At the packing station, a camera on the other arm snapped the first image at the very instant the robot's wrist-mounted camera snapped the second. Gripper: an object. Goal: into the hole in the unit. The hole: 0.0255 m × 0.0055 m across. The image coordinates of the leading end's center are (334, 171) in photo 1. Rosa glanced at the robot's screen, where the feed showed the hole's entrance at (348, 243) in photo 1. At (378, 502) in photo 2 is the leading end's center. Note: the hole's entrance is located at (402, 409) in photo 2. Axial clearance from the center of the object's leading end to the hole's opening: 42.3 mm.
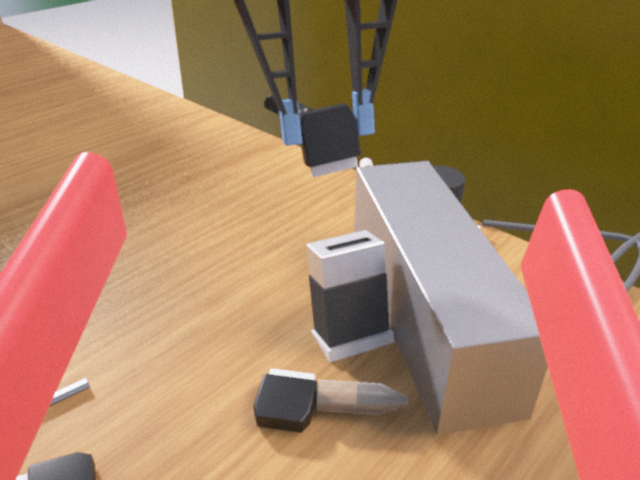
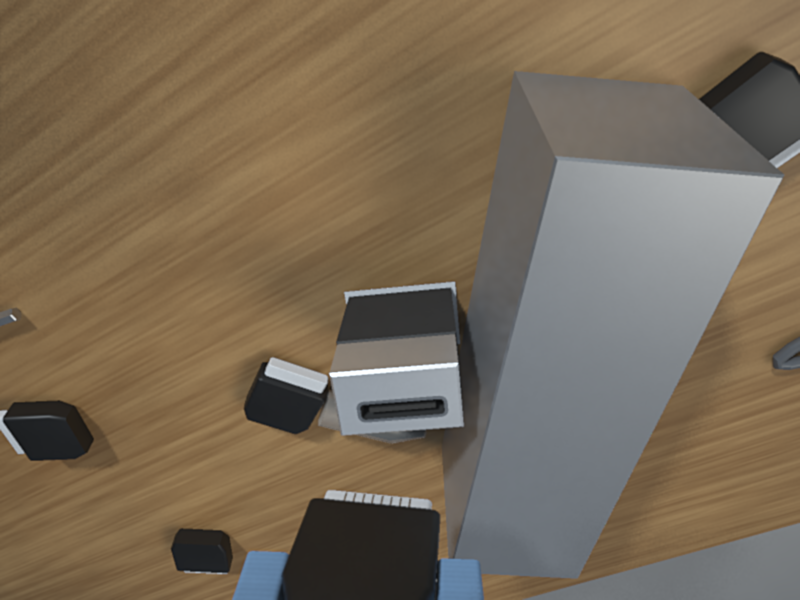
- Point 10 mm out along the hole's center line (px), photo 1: (347, 227)
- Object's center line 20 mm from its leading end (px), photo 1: (328, 134)
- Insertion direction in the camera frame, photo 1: [0.08, 0.92, 0.38]
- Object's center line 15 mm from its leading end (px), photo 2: (367, 550)
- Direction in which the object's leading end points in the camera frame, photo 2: [0.12, -0.36, 0.92]
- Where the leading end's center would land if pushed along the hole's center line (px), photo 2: (388, 402)
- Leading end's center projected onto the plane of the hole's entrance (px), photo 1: (340, 243)
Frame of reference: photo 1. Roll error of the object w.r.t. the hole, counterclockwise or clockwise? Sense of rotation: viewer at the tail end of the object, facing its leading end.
Clockwise
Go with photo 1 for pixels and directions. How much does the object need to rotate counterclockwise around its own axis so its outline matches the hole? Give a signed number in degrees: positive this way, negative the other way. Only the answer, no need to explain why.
7
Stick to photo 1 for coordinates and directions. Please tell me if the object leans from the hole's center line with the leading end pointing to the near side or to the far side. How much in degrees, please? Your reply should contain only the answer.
1 deg to the near side
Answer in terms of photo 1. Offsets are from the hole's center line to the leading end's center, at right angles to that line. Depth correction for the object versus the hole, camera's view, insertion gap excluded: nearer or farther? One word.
nearer
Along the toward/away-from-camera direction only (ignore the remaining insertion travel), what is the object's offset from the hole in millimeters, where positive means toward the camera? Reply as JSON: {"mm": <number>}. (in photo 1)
{"mm": -1}
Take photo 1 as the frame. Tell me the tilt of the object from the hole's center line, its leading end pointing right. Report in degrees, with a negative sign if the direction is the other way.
5
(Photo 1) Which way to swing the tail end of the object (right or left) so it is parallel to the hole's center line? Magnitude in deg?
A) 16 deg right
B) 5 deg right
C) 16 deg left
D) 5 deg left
B
